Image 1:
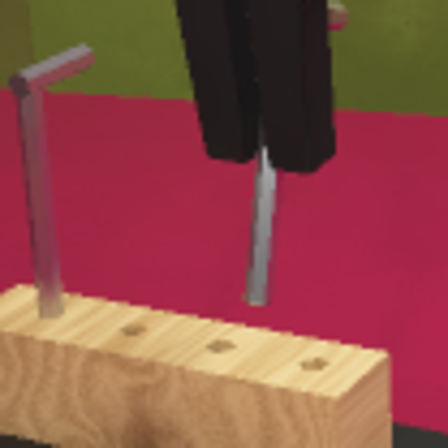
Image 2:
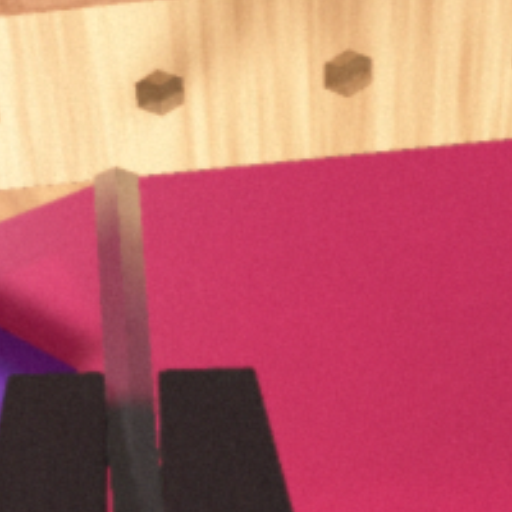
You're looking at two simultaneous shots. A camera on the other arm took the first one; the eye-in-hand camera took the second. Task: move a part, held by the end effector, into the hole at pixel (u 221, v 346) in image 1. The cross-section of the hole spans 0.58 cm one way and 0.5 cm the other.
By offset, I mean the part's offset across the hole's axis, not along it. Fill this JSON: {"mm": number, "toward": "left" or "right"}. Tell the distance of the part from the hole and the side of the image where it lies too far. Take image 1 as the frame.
{"mm": 7.3, "toward": "right"}
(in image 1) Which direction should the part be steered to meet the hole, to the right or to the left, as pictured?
It should be steered to the left.
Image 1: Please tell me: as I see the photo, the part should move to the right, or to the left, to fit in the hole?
To the left
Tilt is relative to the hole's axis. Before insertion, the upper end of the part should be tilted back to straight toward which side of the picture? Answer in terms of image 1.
Left
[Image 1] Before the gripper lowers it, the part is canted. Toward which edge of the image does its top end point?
Right
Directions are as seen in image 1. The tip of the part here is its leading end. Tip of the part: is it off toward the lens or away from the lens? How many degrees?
Toward the lens, 14°
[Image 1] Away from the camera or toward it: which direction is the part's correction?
Toward the camera.
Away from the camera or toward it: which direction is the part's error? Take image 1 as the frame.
Away from the camera.
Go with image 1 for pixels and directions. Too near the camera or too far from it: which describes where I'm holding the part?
Too far from it.
